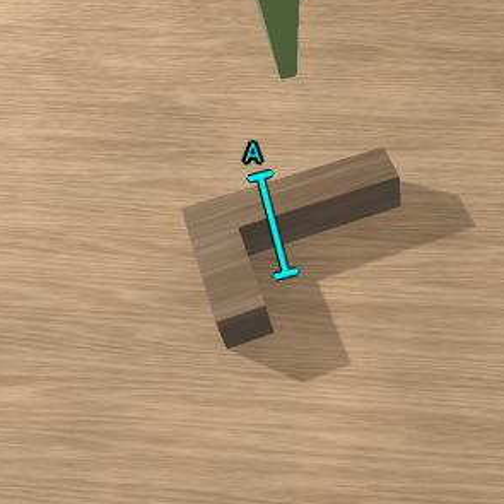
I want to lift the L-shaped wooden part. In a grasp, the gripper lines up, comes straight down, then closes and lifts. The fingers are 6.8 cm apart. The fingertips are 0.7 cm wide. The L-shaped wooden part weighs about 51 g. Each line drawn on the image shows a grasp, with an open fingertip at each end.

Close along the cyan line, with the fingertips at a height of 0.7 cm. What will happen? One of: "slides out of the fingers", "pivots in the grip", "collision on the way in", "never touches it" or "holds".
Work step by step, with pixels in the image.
Open fingertips: (260, 176) and (285, 273)
Way in: clear.
The fingers overlap it by 1.7 cm from their tips.
Width at the pads: 2.3 cm
Once gripped, the pads press on it about 5° from head-on.
Weight: about 51 g
Center of mass: (276, 231), 1.1 cm horizontally from the middle of where it's gripped
The pads can hold that.
Answer: holds
